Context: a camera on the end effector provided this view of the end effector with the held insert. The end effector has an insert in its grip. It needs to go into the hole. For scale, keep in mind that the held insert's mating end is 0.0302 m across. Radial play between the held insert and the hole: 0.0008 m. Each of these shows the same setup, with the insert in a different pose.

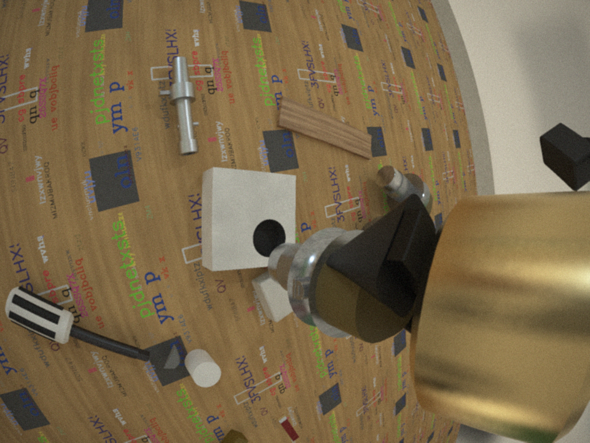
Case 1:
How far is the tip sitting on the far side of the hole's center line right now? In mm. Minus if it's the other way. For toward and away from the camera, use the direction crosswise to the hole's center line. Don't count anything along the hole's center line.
-6.9

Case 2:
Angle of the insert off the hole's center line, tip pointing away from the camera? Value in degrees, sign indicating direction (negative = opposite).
1
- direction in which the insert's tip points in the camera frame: [-0.57, -0.07, 0.82]

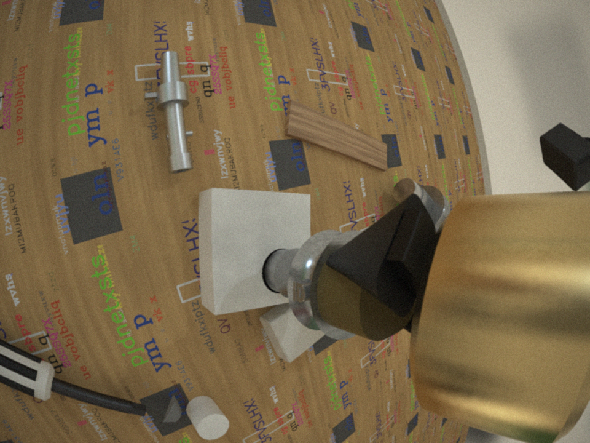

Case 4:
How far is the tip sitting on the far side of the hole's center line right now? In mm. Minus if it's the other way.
0.2

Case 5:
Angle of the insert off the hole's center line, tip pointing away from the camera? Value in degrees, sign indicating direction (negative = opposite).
0
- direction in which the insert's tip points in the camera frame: [-0.60, 0.00, 0.80]
